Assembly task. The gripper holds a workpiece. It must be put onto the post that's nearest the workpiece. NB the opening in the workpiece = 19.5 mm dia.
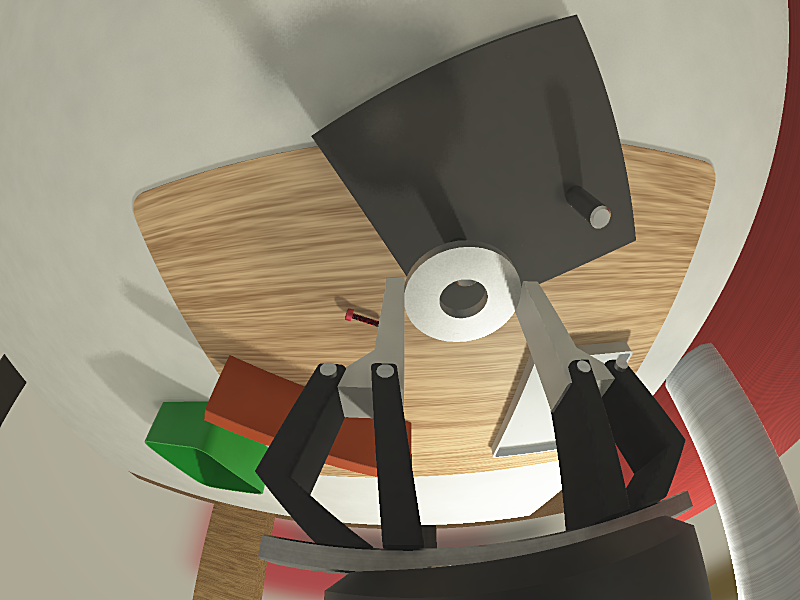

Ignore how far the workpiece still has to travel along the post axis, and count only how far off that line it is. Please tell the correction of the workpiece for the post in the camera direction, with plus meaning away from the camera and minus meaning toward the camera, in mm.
-2 mm

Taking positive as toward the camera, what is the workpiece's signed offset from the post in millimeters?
-2 mm

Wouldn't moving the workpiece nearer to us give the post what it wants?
Yes

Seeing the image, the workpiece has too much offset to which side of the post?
The left

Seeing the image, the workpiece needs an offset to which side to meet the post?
The right
